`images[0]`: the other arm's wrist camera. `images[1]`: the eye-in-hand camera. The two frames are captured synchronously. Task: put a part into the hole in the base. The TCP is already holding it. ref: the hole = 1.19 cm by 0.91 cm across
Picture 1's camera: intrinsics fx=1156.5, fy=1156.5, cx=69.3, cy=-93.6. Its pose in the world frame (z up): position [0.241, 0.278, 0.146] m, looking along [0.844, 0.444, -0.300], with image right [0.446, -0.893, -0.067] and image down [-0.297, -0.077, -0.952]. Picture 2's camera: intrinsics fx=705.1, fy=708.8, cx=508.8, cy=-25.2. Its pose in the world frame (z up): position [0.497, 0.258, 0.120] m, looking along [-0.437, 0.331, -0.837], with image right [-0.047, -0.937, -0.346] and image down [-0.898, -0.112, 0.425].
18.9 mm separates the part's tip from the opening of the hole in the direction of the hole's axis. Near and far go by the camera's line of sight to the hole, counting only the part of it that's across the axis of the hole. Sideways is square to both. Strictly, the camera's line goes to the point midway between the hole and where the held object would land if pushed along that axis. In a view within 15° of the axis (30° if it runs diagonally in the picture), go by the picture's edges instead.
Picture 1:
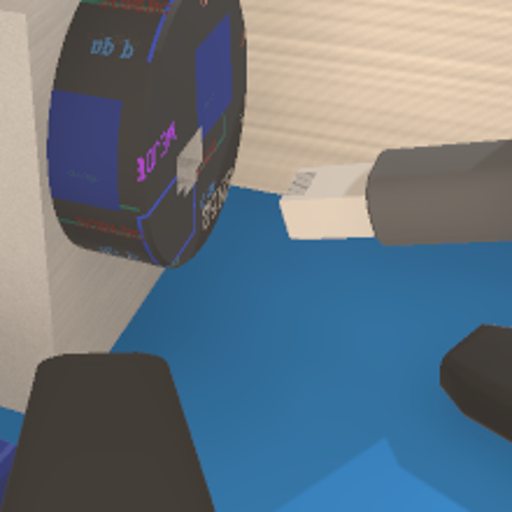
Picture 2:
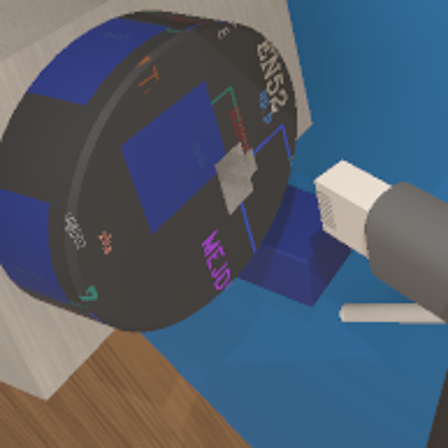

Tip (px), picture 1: (293, 202)
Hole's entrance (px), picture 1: (189, 159)
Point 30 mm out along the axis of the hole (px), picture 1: (363, 191)
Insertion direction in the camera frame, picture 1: [-0.89, -0.08, 0.44]
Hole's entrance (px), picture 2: (235, 178)
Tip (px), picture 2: (332, 194)
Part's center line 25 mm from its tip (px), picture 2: (433, 253)
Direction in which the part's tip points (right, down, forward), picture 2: [-0.81, -0.22, 0.55]
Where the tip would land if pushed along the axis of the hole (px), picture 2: (248, 173)
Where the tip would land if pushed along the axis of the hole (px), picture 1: (187, 181)
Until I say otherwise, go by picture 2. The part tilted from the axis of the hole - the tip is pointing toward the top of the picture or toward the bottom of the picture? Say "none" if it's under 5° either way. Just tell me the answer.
Up
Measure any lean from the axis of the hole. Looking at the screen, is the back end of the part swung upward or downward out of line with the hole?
downward
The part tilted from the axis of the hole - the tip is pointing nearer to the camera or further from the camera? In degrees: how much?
Further, 10.8°
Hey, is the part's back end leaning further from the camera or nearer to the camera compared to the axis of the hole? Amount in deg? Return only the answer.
Nearer, 10.8°
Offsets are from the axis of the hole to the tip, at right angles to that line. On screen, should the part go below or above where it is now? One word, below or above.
below
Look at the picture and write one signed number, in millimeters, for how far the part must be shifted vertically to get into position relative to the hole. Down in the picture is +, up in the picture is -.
+1.4 mm
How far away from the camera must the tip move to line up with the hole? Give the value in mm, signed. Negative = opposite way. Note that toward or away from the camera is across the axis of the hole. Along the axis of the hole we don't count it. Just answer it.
-3.5
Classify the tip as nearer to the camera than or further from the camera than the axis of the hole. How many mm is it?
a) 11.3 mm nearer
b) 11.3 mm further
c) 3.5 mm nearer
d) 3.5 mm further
d
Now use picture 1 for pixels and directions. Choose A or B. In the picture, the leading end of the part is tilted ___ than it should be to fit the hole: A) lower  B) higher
A
